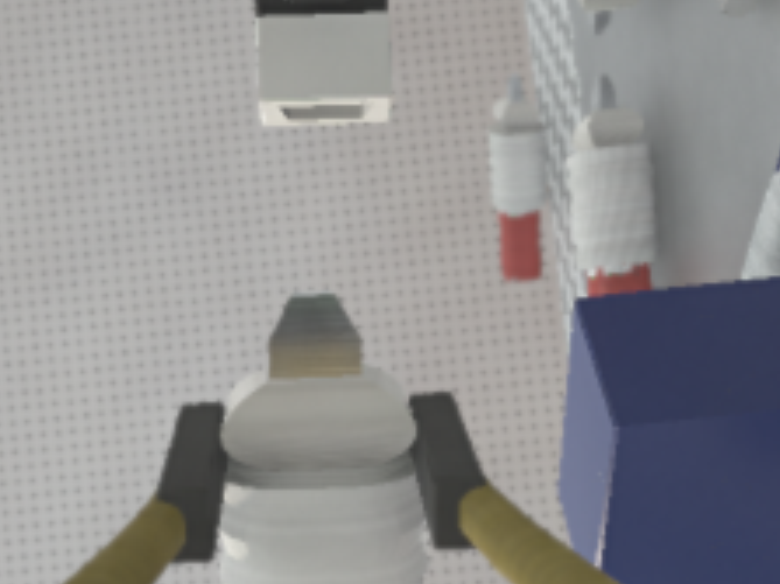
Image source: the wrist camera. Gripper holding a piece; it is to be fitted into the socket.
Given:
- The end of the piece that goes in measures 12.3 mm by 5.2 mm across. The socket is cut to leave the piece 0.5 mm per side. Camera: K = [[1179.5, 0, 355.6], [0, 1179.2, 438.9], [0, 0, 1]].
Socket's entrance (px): (326, 112)
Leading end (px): (312, 293)
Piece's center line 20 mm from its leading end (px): (318, 438)
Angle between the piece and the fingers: 86°
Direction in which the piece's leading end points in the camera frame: [-0.03, -0.96, -0.29]
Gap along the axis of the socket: 28 mm
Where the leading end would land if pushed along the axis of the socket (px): (303, 86)
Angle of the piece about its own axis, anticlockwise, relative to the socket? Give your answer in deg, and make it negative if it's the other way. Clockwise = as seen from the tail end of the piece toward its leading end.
0
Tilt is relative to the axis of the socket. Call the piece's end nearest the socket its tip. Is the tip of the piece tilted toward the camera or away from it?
toward
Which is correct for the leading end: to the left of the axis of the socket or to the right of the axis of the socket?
Left
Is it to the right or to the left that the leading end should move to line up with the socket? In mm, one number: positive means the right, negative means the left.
3
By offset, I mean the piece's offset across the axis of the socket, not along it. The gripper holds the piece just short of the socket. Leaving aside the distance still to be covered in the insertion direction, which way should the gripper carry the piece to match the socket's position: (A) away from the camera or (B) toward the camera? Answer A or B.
A
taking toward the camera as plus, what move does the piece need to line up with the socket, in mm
-11 mm
